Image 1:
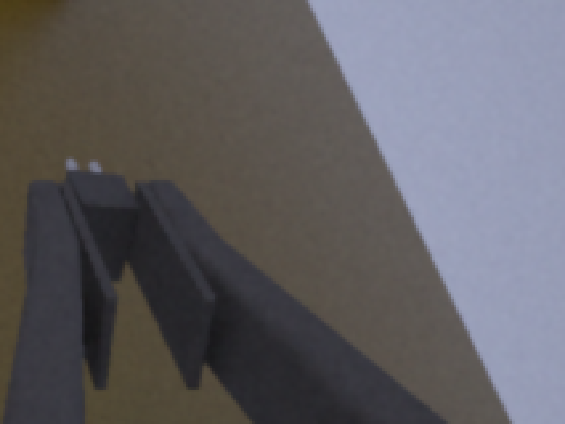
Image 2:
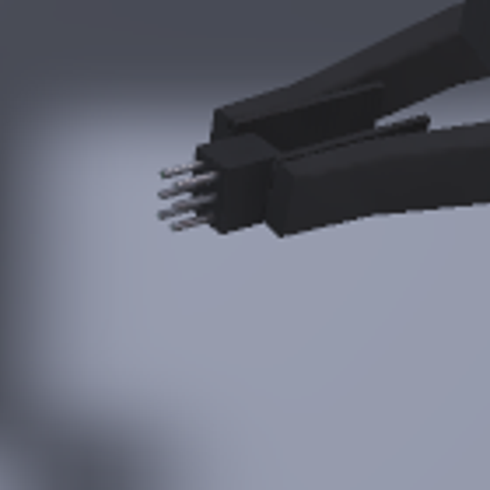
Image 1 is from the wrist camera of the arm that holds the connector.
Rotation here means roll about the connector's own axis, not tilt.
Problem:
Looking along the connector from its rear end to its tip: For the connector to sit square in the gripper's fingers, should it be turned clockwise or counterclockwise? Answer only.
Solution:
counterclockwise
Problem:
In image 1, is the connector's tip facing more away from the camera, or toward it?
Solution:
away
